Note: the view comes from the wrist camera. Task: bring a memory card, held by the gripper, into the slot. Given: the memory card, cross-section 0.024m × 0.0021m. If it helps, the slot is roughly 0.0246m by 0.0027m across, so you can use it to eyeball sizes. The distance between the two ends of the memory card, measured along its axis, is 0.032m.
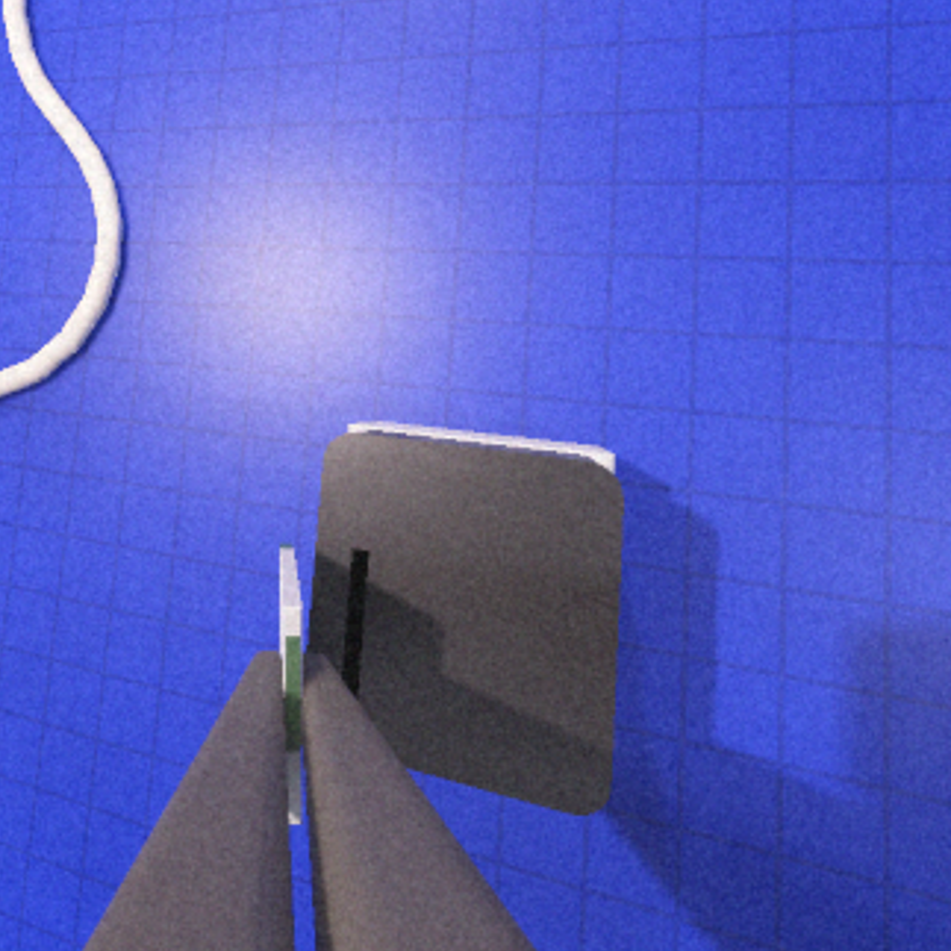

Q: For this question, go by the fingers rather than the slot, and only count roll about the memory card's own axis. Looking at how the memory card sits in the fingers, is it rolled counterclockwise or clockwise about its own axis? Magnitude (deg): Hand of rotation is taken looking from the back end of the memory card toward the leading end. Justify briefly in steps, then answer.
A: Across its leading end, its midline runs from [279, 620] to [293, 621]
Square in the fingers, that would run from [279, 620] to [293, 621]
So it's rolled about 0°
Answer: 0°

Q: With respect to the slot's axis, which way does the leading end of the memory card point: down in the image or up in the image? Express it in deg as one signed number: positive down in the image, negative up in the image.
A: -4

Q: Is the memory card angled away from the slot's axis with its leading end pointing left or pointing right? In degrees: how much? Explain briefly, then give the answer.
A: Leading end at [286, 621]
30 mm back along its center line: [292, 707]
If it were straight, that would be at [213, 684]
The difference has a component of 75.2 px right
At about 8.06 px/mm, that's 75.2 / 8.06 = 9.3 mm
Its back end leans asin(9.3 / 30) = 18° that way, so its leading end points left
Answer: Left, 18°

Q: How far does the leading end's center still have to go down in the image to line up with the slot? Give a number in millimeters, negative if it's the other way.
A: 1.4

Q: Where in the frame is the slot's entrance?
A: [354, 630]

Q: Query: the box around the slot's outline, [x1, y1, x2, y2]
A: [339, 548, 369, 716]

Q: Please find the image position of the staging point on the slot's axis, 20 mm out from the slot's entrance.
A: [322, 671]

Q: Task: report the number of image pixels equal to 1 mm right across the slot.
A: 6.4

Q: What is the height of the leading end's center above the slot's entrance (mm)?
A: 3.6 mm

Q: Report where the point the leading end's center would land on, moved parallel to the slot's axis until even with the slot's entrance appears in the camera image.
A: [292, 615]

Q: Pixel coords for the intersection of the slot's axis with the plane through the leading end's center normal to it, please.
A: [349, 637]
